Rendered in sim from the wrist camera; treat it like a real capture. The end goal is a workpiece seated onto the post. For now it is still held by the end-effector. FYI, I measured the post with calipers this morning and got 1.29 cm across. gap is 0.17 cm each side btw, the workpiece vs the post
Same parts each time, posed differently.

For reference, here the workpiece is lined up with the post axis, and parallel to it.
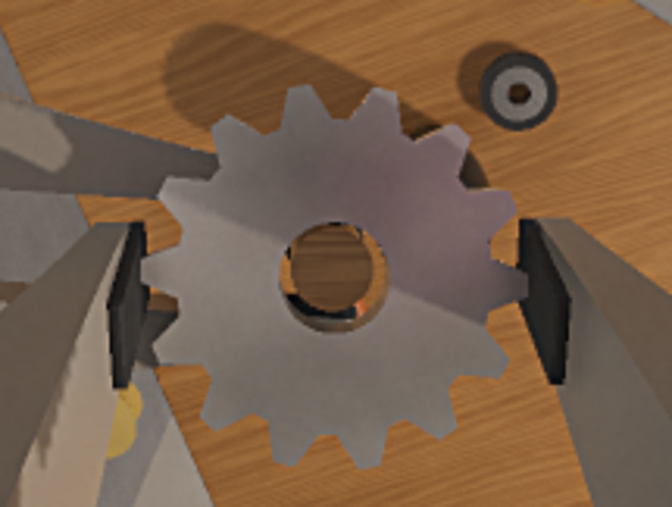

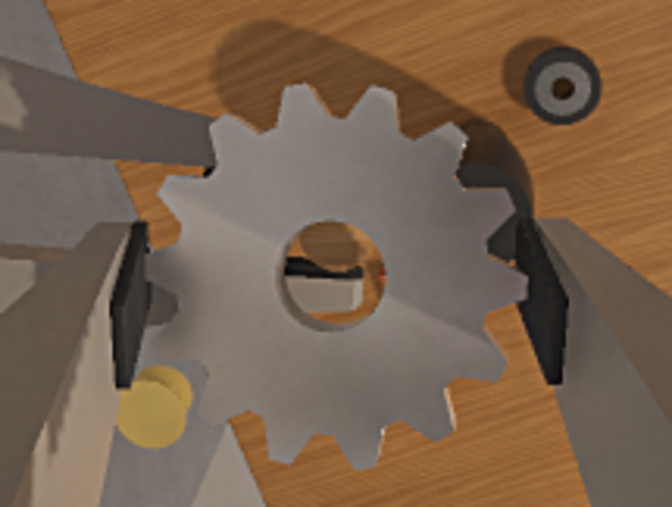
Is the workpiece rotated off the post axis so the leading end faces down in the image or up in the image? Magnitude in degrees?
Down, 1°
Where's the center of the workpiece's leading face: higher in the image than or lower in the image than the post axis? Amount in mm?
Lower, 5.4 mm
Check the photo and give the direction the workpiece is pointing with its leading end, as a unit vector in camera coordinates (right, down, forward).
[0.13, -0.02, 0.99]
